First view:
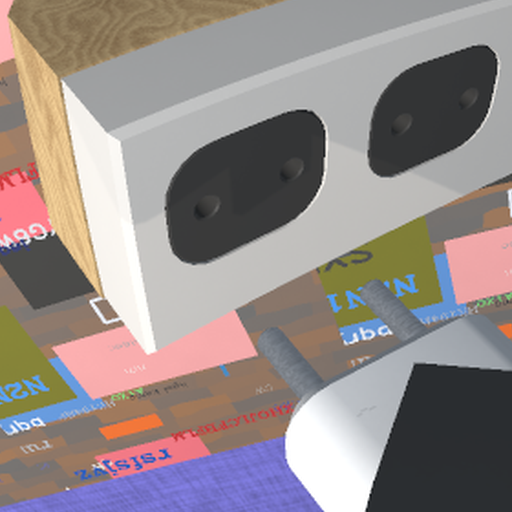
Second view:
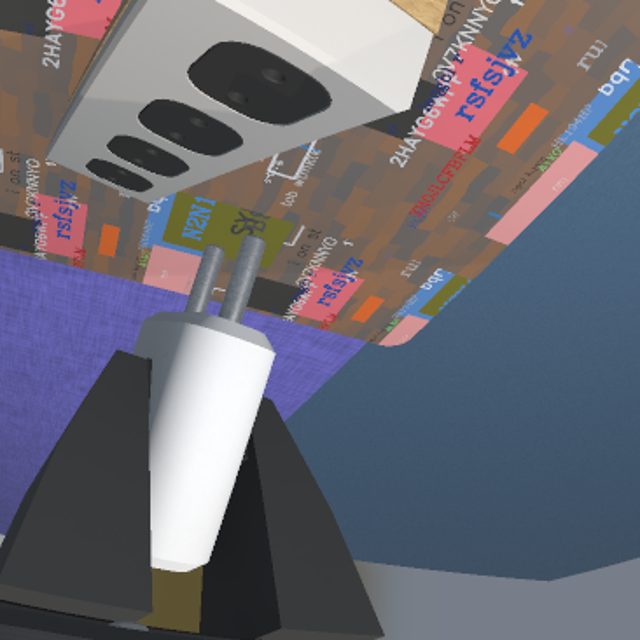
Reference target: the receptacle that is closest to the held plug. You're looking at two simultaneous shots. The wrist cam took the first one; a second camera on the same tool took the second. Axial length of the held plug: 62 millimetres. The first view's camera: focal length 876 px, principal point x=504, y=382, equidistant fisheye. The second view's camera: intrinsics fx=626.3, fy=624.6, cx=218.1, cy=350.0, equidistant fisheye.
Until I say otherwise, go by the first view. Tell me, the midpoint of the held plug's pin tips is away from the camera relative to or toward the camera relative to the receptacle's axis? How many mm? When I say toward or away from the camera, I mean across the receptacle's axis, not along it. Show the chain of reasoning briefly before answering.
The first view: leading end at x=319, y=311, receptacle at x=250, y=188
The second view: leading end at x=234, y=242, receptacle at x=255, y=87
Let g be the gap along the axis, d the offset away from the first view's camera, and s the offset to the right in the first view
s ≈ -6.1 mm
In the first view it looks 21.4 mm out along the axis: 0.75 g + 0.66 d + 0.02 s = 21.4
In the second view it looks 8.0 mm across the axis (right is positive): -0.97 d + 0.23 s = 8.0
Solving: g = 37.2 mm, d = -9.7 mm
=> toward, 9.7 mm
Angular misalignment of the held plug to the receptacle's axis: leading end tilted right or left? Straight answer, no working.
right
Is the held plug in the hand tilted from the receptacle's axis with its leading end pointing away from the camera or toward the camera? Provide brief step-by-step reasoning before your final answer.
Leading end at x=319, y=311
20 mm back along its center line: x=394, y=394
If it were straight, that would be at x=400, y=395
The difference has a component of 3.9 px toward the camera
At about 2.87 px/mm, that's 3.9 / 2.87 = 1.4 mm
Its tail end leans asin(1.4 / 20) = 4° that way, so its leading end points away from the camera
=> away
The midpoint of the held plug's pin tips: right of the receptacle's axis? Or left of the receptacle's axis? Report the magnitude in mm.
left, 6.1 mm
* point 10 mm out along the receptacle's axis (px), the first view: x=279, y=217
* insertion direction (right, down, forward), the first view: [-0.68, -0.65, 0.35]
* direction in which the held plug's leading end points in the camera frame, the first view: [-0.64, -0.64, 0.41]
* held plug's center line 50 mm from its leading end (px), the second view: x=157, y=484
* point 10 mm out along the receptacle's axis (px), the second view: x=239, y=124
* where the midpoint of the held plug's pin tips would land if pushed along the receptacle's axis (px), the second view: x=296, y=87
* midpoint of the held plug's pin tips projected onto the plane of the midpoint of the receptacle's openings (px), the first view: x=202, y=186
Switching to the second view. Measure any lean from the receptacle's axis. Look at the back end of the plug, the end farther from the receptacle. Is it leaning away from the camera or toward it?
Toward it
